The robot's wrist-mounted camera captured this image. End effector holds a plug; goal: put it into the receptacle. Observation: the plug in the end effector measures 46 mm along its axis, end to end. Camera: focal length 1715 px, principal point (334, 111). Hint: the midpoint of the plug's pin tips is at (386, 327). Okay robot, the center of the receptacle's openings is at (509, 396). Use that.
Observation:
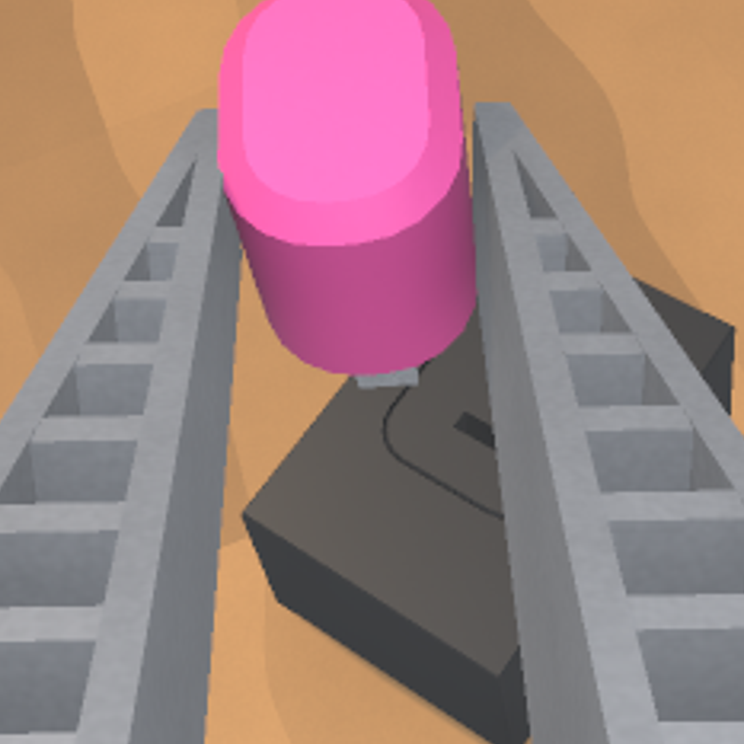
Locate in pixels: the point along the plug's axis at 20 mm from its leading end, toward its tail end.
(366, 236)
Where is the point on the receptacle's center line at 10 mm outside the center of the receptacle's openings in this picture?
(504, 356)
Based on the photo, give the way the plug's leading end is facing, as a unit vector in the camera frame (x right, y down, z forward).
[0.12, 0.55, 0.82]
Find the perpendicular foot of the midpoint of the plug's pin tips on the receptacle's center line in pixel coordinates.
(483, 205)
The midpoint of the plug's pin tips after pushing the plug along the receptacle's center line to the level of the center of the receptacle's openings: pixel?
(427, 507)
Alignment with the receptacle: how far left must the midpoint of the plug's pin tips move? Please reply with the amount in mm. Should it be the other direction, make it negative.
-13.0
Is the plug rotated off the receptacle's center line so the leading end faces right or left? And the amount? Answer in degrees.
0.7° left
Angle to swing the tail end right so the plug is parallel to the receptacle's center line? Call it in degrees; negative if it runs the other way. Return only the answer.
-0.7
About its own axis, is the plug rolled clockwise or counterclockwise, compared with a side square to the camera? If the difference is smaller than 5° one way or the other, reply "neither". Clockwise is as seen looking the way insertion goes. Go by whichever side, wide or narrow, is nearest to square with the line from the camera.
clockwise
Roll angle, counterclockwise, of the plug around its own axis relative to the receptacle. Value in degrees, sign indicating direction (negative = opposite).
37.3
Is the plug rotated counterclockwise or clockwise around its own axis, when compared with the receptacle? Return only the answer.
counterclockwise
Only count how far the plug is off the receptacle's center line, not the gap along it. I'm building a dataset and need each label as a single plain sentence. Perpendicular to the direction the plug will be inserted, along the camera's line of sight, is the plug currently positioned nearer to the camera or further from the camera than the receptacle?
It is positioned nearer to the camera.
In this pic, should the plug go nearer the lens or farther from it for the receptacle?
Farther
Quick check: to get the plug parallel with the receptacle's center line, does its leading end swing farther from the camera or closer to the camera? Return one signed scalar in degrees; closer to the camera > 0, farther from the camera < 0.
6.0
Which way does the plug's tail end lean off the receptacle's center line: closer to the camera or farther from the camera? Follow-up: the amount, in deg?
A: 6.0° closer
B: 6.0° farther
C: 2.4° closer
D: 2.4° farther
A
